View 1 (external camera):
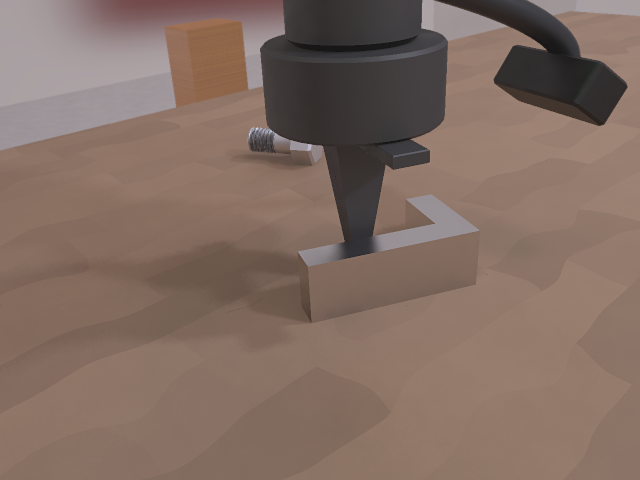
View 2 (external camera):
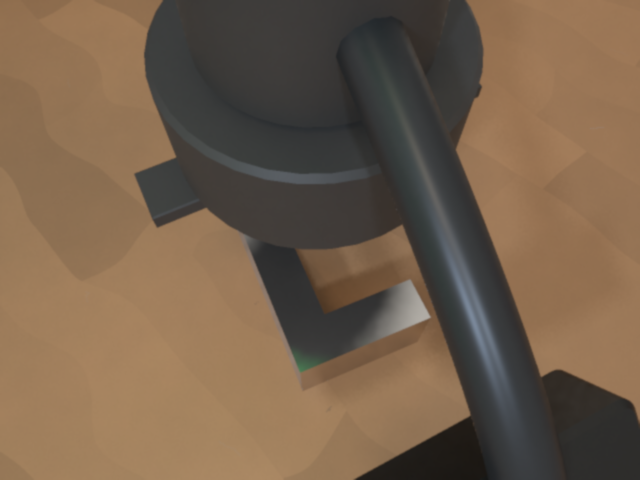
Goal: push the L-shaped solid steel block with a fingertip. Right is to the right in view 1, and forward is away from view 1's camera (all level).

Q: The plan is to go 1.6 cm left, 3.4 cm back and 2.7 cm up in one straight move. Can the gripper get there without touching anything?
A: No
